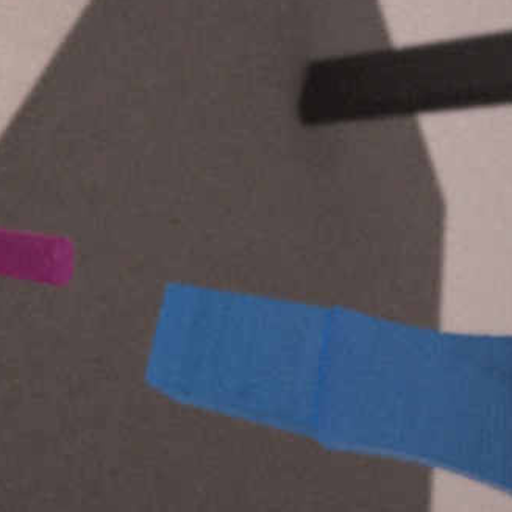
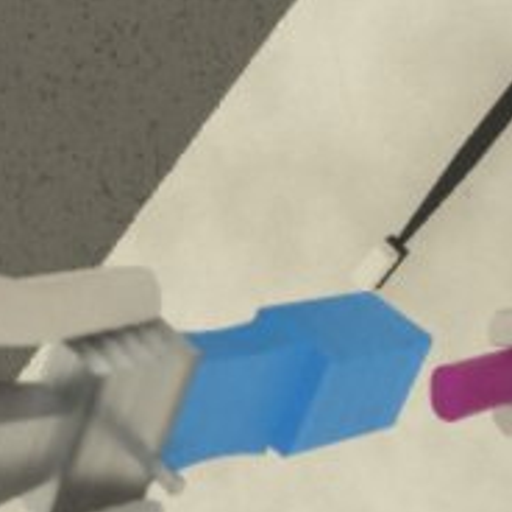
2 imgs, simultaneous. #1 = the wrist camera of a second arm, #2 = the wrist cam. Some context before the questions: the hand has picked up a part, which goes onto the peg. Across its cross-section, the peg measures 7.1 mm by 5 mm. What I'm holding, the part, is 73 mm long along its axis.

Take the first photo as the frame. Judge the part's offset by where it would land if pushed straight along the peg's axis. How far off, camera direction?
1 mm too close to the camera.
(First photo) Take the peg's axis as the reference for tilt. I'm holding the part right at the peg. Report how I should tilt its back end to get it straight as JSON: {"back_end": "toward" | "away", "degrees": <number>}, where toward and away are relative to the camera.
{"back_end": "toward", "degrees": 2}
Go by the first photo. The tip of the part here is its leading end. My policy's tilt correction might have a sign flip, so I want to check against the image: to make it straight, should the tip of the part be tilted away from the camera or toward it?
The tip should be tilted away from the camera.
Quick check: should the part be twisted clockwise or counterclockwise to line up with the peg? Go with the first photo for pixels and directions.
counterclockwise
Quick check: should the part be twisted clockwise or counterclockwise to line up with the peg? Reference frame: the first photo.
counterclockwise
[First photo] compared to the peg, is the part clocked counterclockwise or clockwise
clockwise
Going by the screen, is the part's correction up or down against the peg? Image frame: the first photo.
The correction is up on the screen.
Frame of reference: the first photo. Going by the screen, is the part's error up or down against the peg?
The error is down on the screen.
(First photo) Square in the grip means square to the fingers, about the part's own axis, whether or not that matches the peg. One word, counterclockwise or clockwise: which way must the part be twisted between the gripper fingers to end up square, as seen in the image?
counterclockwise
